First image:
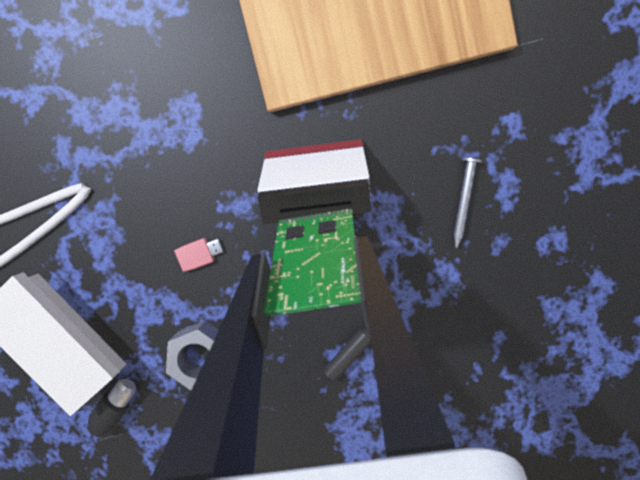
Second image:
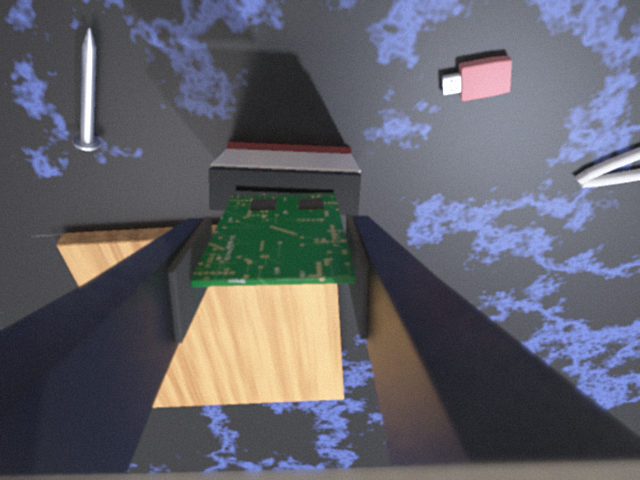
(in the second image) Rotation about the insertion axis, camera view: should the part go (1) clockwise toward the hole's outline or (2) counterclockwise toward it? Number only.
1
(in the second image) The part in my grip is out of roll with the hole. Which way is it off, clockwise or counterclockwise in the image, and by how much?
Counterclockwise, by 3.2°.
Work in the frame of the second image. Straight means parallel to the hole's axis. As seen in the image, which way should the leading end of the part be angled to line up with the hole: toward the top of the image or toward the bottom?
bottom
